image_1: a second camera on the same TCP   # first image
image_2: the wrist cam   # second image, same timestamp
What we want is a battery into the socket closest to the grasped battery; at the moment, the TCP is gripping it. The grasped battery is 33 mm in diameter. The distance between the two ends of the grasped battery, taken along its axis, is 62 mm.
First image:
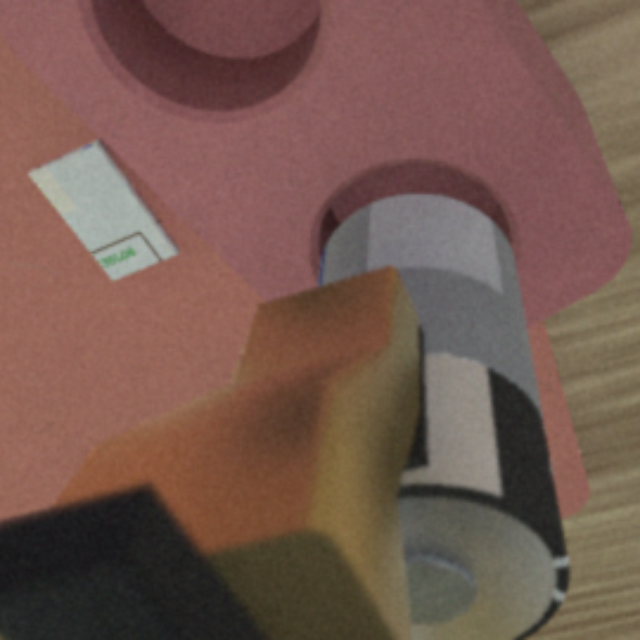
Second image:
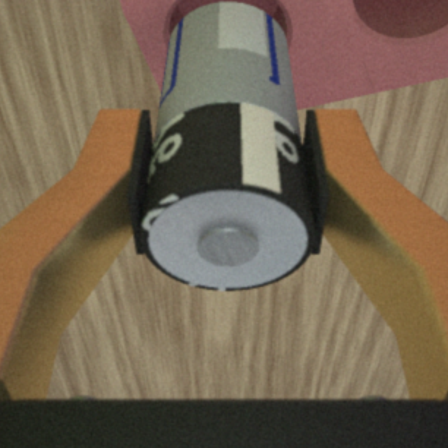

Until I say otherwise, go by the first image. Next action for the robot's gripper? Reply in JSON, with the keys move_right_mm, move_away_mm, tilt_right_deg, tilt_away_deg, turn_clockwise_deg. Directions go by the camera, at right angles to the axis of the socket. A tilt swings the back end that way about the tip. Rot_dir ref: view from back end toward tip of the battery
{"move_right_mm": -0.3, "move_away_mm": 0.1, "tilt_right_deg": 0, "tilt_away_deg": 0, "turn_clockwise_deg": 0}

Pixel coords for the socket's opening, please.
[414, 253]

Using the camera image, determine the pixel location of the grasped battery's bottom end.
[417, 278]

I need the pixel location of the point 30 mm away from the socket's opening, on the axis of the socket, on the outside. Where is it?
[417, 364]

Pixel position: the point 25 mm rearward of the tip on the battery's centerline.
[419, 376]

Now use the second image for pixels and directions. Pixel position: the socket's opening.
[228, 35]

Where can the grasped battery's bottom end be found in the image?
[227, 52]

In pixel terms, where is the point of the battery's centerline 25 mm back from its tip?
[227, 113]

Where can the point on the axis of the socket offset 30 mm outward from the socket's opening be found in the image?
[228, 105]

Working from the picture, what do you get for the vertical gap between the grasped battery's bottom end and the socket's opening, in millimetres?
7.8 mm

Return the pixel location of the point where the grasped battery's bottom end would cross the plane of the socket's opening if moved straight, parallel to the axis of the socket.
[227, 36]

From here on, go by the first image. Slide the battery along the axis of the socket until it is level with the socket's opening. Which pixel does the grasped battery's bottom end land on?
[416, 253]
